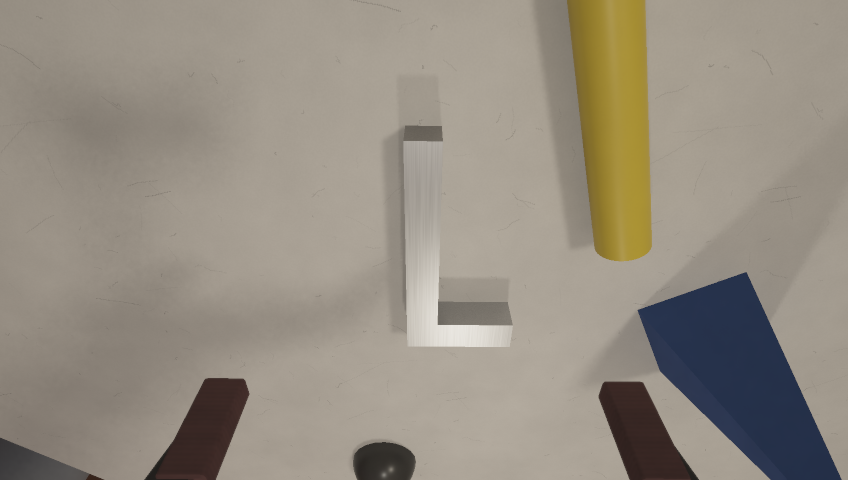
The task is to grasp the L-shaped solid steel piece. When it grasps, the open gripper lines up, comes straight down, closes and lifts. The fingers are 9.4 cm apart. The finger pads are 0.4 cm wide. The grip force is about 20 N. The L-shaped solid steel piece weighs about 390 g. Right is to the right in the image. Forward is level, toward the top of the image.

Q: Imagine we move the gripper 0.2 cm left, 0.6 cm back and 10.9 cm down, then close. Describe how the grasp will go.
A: It's held firmly, and lifts cleanly.
